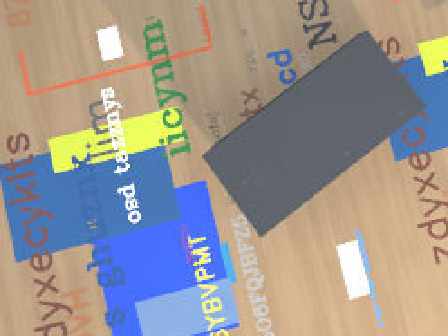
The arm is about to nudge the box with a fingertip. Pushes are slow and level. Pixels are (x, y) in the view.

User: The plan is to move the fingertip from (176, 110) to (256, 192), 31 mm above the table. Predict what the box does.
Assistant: It slides, and turns counterclockwise by about 35° (seen from above).
